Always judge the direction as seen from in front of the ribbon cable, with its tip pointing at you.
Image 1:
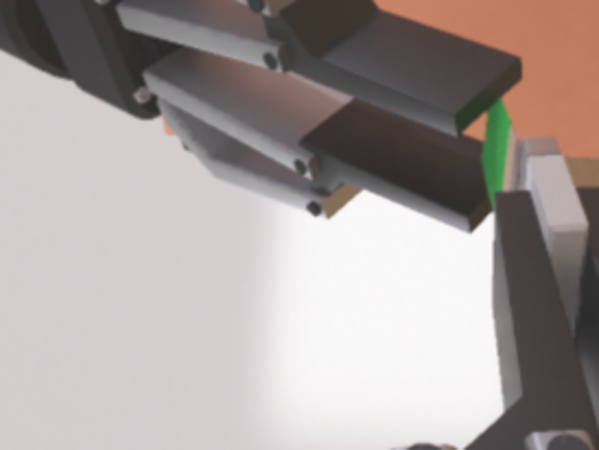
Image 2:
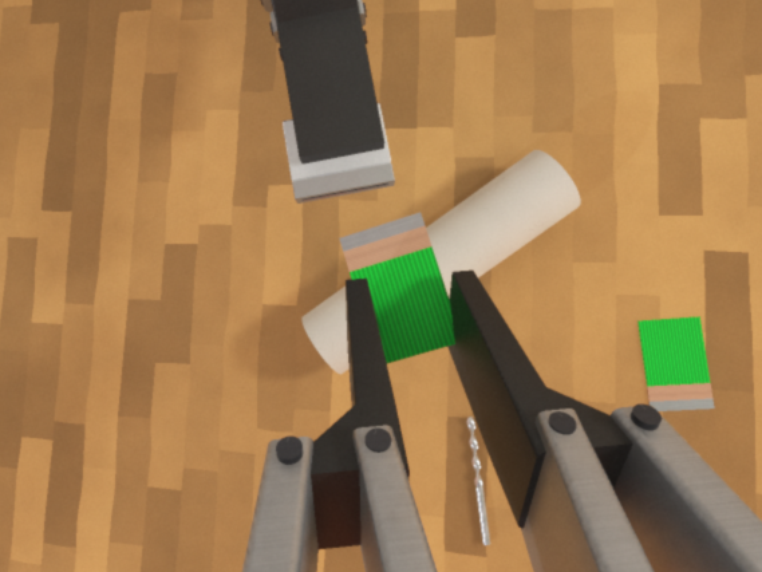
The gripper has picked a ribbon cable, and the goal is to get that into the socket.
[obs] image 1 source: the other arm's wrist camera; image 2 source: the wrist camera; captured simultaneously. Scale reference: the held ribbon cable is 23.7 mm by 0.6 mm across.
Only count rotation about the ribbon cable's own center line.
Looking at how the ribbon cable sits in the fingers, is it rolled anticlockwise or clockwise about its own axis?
Clockwise
